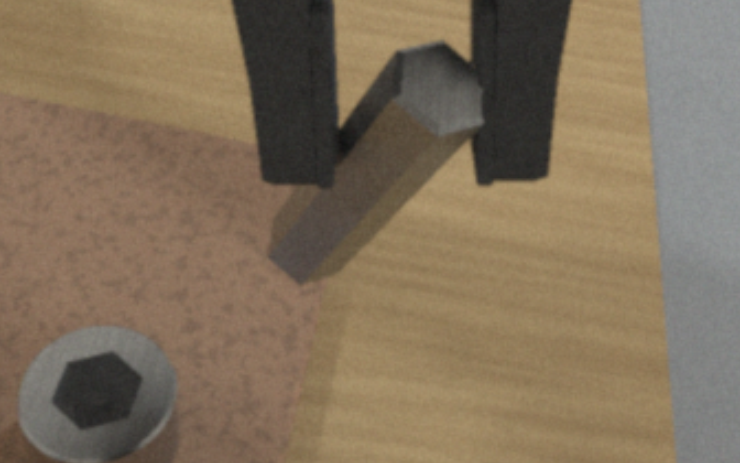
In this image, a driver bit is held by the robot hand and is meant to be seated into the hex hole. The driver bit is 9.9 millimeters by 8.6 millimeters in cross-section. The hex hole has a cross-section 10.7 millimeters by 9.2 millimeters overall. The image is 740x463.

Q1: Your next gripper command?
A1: Tilt the driver bit's top 12 degrees left and 16 degrees farther from the camera, pivoting on its tip. Turn it 8 degrees clockwise, as seen from its top. Shift the driver bit 23.6 mm left and 9.3 mm closer to the camera. Then guide it straight in.
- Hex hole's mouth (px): (97, 389)
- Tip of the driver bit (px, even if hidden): (304, 247)
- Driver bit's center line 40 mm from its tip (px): (441, 85)
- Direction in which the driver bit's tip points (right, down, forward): [-0.37, 0.45, 0.81]
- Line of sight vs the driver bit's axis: 27 degrees
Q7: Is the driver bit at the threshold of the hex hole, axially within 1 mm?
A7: No
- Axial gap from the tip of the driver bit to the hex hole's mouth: 14.3 mm
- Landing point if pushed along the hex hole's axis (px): (295, 316)
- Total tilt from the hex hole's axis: 20 degrees
